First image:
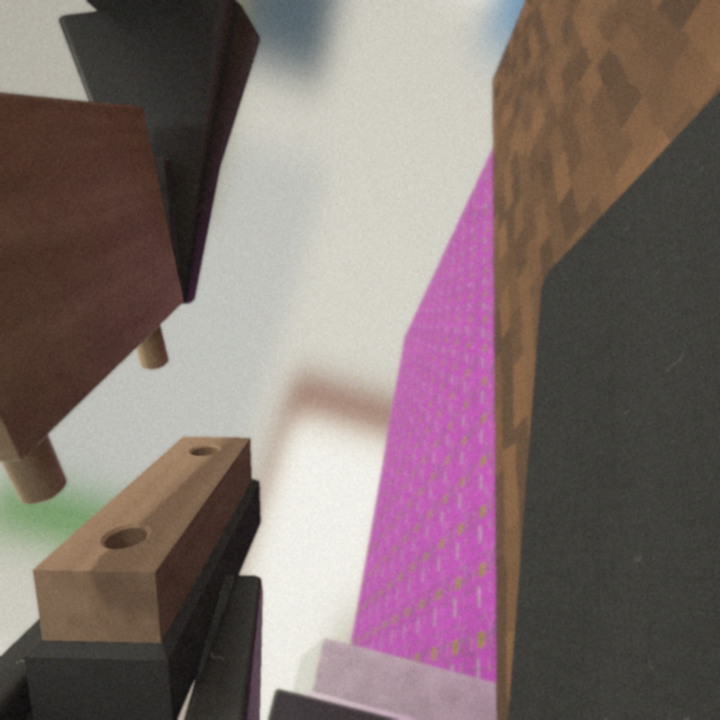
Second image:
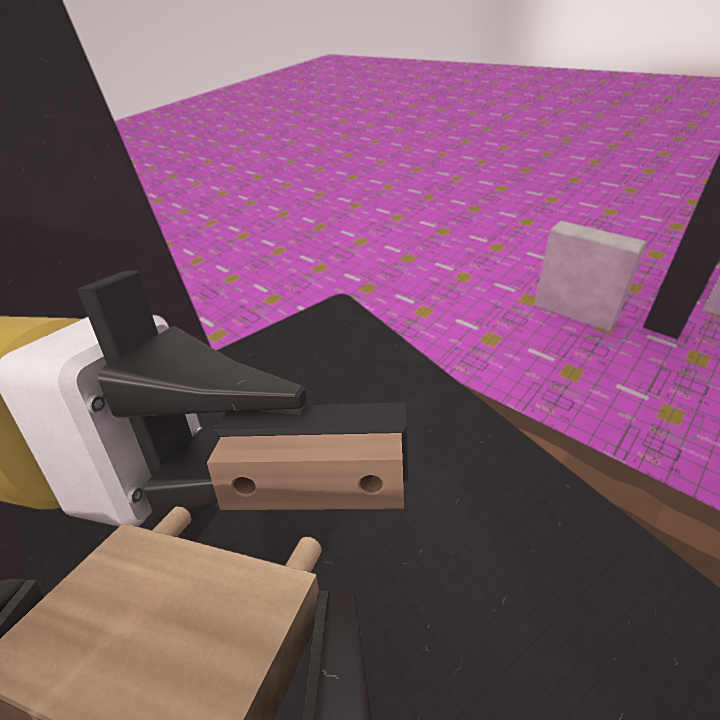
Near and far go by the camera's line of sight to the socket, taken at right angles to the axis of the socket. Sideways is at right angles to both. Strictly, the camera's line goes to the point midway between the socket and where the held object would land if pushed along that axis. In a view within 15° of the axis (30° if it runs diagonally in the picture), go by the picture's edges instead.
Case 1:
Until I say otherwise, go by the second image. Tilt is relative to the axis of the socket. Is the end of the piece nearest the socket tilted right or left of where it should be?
right
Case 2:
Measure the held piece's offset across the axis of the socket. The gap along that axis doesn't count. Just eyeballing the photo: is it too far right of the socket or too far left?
It's too far left.
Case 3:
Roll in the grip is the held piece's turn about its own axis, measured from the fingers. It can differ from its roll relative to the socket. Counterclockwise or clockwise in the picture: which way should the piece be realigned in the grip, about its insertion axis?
clockwise
